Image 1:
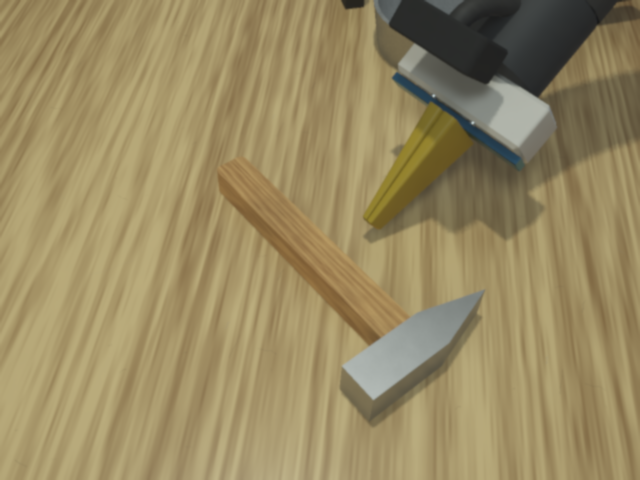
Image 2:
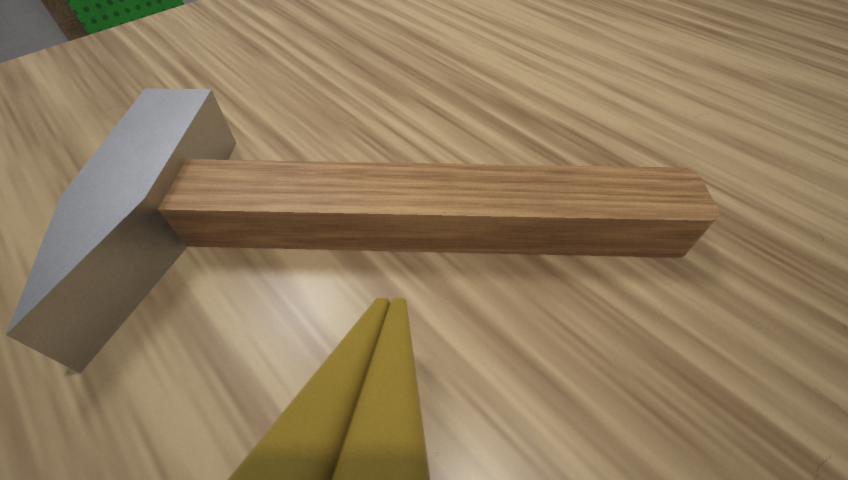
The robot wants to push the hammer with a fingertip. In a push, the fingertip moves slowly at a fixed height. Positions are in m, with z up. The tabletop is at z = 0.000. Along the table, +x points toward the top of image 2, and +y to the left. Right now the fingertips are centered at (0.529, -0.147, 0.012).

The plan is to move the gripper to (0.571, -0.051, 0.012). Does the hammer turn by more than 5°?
Yes.

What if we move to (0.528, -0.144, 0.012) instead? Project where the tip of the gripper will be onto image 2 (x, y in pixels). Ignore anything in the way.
(382, 329)

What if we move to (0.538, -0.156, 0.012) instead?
(425, 299)

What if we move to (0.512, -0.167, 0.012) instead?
(470, 388)
